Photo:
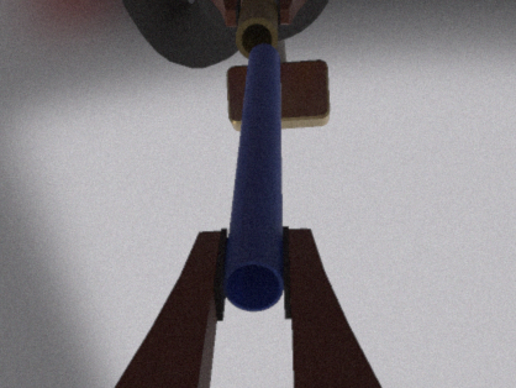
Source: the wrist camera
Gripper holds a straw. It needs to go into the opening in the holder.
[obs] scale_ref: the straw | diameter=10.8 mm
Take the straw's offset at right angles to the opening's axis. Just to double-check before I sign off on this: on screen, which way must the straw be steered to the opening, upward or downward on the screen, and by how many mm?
Downward, 0.7 mm
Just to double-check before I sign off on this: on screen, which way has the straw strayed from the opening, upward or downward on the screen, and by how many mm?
Upward, 0.7 mm
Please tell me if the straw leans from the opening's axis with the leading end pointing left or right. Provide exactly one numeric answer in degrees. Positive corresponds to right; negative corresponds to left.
0
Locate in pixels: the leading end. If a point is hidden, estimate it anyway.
[264, 60]
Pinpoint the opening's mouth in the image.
[256, 39]
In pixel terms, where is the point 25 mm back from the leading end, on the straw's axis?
[263, 83]
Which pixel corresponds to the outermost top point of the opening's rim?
[256, 23]
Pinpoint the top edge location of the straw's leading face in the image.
[264, 43]
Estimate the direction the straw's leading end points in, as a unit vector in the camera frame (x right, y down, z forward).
[0.01, -0.57, 0.82]
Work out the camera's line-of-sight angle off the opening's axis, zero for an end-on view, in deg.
15
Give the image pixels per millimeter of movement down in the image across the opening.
2.8
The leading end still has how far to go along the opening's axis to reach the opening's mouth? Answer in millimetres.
Hard to tell when looking along the axis: probably 5 to 34 mm. A side view would help.
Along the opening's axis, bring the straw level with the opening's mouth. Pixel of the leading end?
[265, 37]
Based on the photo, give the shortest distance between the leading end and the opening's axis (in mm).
3.3
